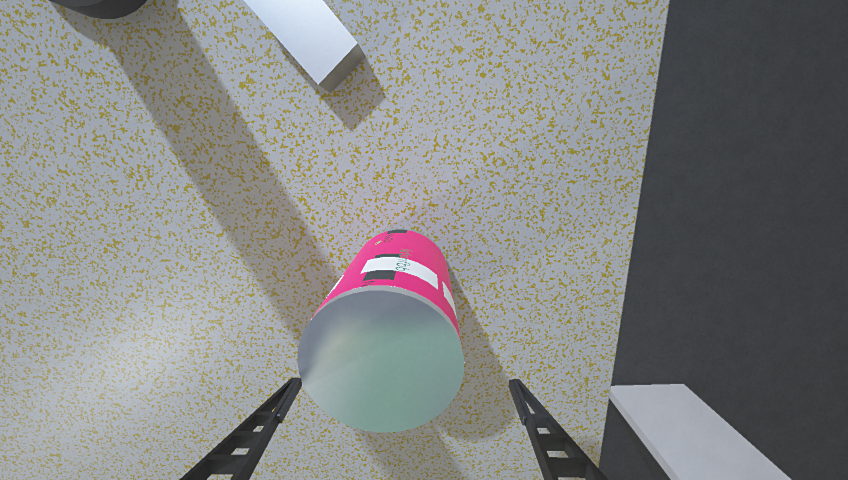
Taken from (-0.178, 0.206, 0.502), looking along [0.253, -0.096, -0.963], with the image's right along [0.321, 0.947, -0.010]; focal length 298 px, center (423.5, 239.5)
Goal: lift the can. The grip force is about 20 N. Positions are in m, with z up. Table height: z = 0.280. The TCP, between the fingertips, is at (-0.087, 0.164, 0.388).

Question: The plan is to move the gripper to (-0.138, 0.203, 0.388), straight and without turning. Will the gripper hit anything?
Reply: Yes

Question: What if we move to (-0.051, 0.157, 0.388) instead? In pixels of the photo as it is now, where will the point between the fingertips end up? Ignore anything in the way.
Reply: (415, 443)

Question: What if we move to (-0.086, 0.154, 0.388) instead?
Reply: (385, 388)

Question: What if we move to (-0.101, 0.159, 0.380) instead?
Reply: (385, 350)

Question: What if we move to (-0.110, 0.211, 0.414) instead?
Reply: (507, 348)
